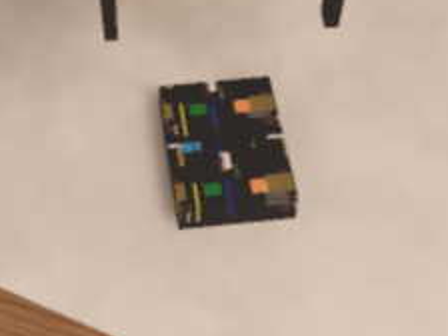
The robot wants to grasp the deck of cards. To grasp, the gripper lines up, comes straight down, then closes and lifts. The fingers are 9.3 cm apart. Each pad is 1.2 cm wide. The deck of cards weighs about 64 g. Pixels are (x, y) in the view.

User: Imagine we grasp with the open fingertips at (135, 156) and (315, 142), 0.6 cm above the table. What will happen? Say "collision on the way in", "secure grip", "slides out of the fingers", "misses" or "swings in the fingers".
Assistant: secure grip
